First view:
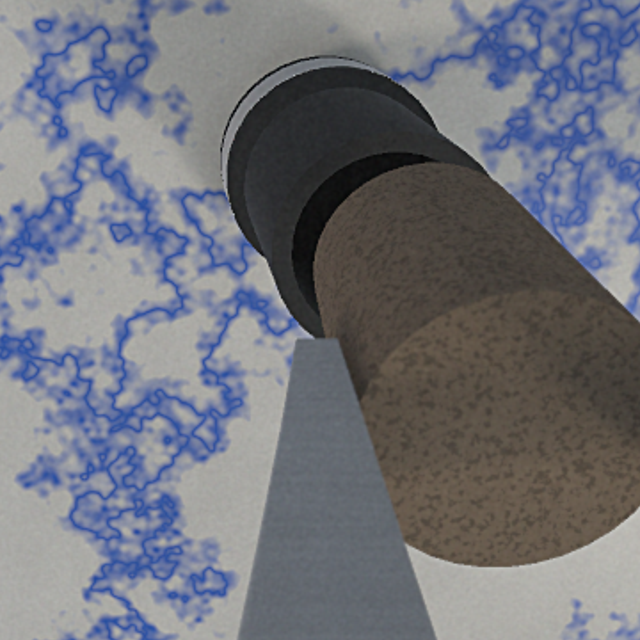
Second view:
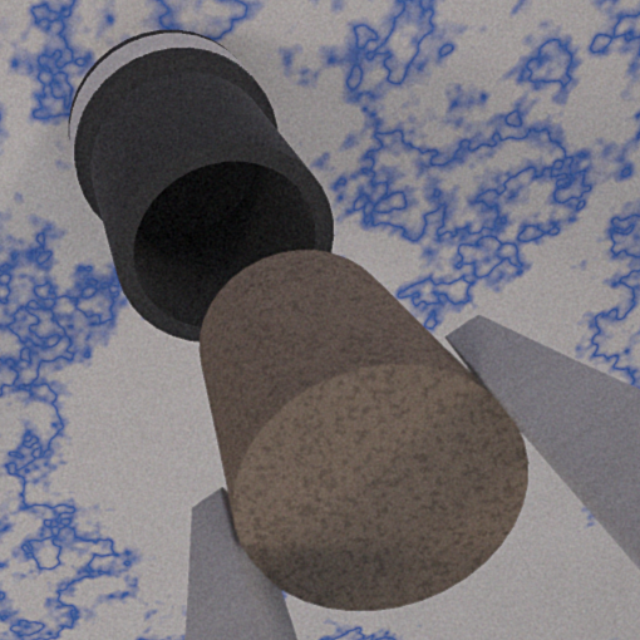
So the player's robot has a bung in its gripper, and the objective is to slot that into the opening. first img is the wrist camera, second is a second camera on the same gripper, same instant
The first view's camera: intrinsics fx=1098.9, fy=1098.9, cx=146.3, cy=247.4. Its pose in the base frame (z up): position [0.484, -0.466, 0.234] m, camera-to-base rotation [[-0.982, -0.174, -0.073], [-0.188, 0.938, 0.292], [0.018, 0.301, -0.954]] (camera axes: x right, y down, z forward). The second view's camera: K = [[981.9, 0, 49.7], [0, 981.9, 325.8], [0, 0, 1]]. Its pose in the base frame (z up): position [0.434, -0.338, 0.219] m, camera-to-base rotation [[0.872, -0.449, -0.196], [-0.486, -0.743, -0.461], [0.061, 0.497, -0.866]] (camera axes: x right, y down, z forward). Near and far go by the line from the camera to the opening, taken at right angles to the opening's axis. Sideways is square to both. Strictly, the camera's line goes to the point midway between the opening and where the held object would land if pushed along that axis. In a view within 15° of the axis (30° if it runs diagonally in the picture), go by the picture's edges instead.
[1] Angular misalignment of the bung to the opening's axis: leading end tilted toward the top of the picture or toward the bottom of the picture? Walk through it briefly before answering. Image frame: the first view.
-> Leading end at (422, 265)
30 mm back along its center line: (484, 380)
If it were straight, that would be at (492, 351)
The difference has a component of 29.0 px toward the bottom of the picture
At about 8.38 px/mm, that's 29.0 / 8.38 = 3.5 mm
Its tail end leans asin(3.5 / 30) = 7° that way, so its leading end points toward the top of the picture
Final answer: up
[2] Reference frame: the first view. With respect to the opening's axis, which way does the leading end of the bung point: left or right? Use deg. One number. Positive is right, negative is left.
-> +1
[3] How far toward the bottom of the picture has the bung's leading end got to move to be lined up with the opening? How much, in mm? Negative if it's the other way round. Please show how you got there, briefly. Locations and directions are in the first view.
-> Leading end at (422, 265), opening at (390, 249)
Gap along the axis ≈ 26.7 mm
Pushed straight in, it lands at (379, 212)
Its miss has a component of 36.6 px toward the top of the picture
Scale that way ≈ 6.0 px/mm
Offset = 36.6 / 6.0 = 6.1 mm
Final answer: +6.1
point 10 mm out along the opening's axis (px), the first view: (405, 268)
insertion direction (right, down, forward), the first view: [-0.02, -0.30, 0.95]
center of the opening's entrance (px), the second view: (224, 248)
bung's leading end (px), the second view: (296, 341)
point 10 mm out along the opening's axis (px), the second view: (237, 274)
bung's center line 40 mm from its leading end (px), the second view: (376, 489)
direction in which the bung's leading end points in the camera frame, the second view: [0.00, -0.41, 0.91]
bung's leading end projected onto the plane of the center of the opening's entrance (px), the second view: (254, 264)
